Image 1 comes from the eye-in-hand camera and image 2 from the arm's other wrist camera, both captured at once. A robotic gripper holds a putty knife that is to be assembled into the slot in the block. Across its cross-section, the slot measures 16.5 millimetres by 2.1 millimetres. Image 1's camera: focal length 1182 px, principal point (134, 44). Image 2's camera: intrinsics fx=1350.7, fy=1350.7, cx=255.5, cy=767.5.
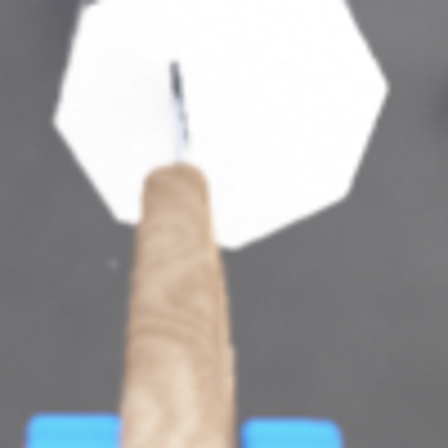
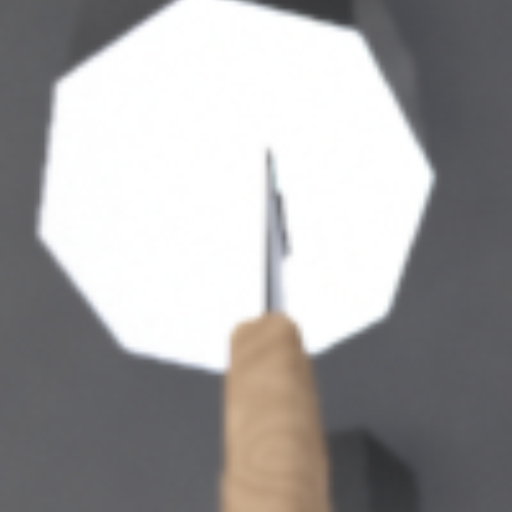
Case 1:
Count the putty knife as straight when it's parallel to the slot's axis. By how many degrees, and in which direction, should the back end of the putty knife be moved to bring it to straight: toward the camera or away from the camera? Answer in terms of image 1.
6°, away from the camera

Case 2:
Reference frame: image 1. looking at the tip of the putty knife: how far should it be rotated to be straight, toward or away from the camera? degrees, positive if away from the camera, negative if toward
-6°

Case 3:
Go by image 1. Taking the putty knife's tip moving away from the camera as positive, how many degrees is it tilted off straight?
6°

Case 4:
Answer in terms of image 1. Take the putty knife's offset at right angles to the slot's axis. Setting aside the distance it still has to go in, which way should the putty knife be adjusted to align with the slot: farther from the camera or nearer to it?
Nearer

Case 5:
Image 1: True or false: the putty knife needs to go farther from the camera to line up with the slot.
False
